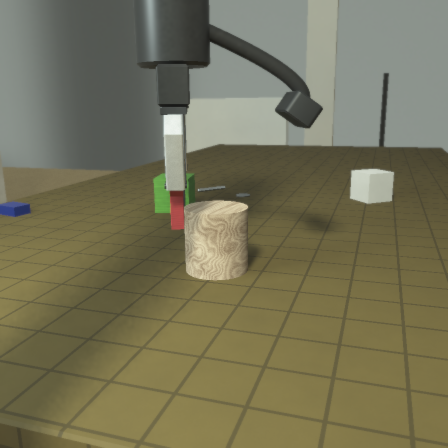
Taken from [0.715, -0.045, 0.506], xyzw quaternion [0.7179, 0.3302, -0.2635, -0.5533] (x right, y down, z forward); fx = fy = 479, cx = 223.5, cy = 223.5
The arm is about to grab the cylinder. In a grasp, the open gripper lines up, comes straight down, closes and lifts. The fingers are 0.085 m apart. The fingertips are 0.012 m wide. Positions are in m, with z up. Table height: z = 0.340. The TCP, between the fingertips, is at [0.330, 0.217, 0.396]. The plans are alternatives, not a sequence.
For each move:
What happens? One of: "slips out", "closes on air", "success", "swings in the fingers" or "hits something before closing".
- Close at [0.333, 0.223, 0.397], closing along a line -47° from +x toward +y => slips out
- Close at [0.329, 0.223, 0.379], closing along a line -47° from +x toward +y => slips out
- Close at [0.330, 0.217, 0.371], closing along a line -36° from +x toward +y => slips out
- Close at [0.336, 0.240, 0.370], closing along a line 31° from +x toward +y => hits something before closing
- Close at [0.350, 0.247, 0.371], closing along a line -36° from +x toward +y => success
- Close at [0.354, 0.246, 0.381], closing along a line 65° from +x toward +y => success
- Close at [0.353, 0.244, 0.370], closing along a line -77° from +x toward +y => success
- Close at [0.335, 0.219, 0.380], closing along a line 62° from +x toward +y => hits something before closing
